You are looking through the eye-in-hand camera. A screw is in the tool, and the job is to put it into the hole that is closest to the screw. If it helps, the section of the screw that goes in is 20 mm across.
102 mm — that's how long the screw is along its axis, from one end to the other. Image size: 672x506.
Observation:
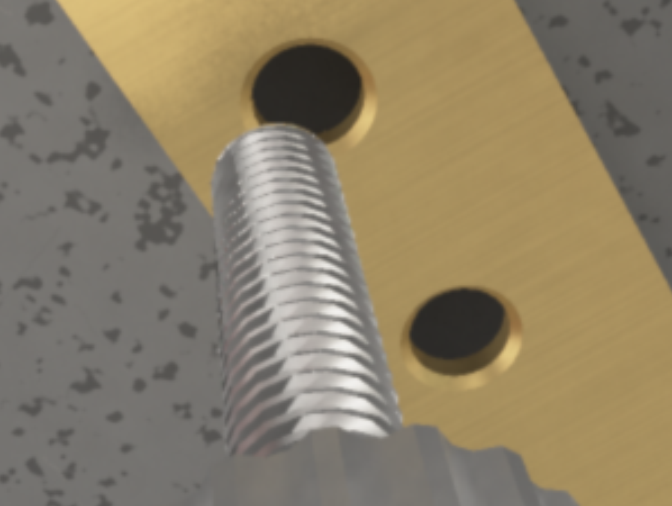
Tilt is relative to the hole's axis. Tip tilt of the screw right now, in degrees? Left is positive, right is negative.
+2°
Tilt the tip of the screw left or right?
Right
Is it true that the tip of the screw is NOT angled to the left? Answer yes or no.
no
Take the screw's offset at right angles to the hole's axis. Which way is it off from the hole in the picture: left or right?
Left
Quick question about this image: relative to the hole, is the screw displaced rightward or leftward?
It's displaced leftward.
